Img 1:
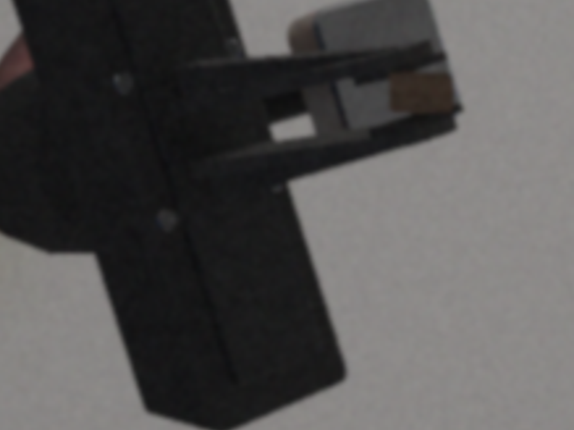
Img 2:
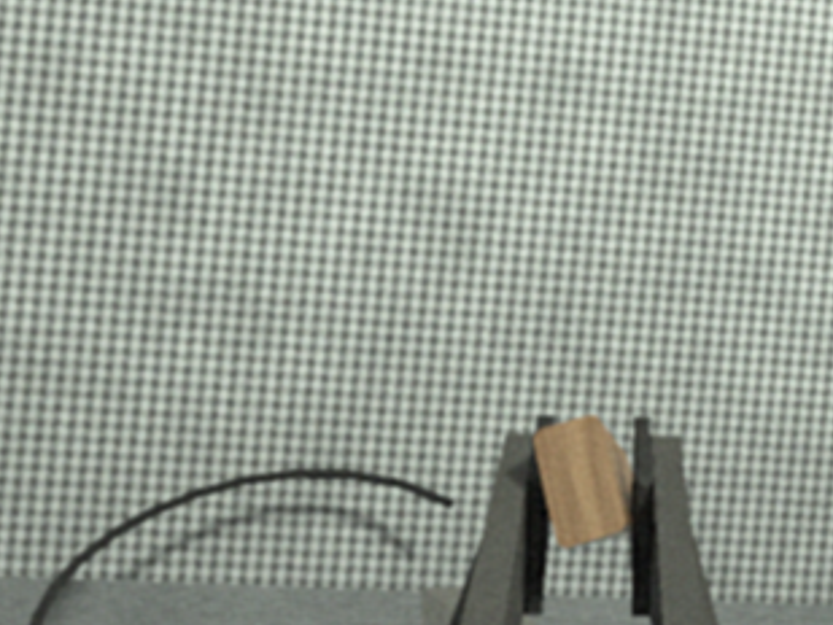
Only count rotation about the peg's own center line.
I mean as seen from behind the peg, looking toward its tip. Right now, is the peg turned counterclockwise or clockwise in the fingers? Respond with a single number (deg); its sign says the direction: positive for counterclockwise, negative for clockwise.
+17
